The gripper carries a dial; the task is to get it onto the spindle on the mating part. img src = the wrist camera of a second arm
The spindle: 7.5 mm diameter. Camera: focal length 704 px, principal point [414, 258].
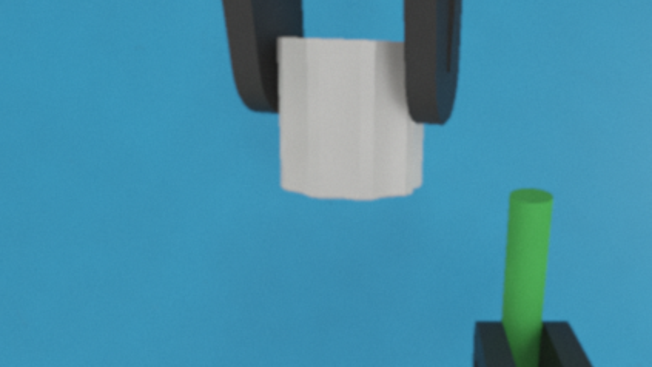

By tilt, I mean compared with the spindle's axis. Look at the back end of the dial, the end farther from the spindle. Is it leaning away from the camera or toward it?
Away

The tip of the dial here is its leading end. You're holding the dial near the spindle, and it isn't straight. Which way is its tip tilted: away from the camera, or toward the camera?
toward

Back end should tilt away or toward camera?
toward

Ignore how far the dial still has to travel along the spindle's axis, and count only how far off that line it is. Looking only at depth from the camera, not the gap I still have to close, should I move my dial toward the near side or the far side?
Toward the far side.

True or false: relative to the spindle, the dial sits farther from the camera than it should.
False

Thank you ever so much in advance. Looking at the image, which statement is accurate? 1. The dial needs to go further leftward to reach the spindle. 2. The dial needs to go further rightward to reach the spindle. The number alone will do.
2
